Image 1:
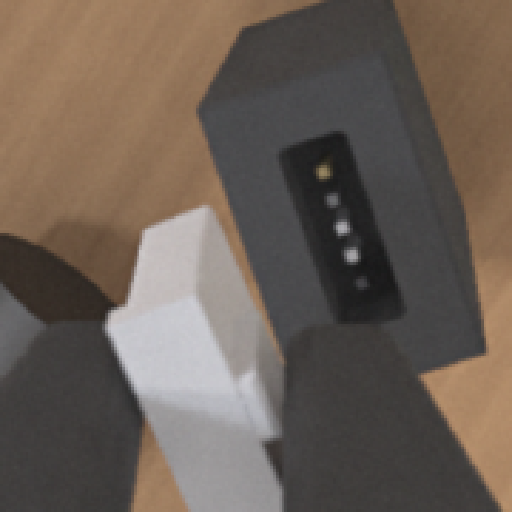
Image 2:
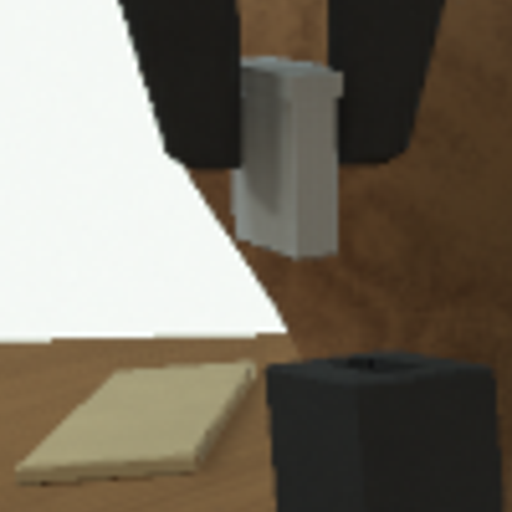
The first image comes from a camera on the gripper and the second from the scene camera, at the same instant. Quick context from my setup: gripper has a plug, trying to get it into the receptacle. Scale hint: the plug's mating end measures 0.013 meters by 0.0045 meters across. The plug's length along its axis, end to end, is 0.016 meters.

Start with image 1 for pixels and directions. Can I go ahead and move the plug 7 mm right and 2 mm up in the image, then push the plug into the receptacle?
Not yet. Tilt the plug's back end 3 degrees left and 6 degrees up in the image, pivoting on its leading end. Roll it 3 degrees clockwise, as seen from its back end. Then make that move, and slide it straight in.
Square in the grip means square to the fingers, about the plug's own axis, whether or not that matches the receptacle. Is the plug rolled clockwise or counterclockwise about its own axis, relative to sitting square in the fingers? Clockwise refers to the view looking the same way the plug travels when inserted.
counterclockwise
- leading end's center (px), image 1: (217, 309)
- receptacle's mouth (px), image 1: (341, 233)
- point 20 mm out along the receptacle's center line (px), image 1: (332, 321)
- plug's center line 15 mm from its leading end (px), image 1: (205, 421)
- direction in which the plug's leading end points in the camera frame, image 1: [0.01, -0.19, 0.98]
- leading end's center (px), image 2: (286, 247)
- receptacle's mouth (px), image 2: (376, 365)
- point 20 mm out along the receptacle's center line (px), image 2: (358, 143)
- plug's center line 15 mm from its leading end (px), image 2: (281, 79)
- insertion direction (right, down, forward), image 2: [0.07, 0.99, 0.12]
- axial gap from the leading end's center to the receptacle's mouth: 11 mm
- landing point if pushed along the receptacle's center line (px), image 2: (296, 374)
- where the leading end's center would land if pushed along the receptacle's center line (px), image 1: (233, 260)
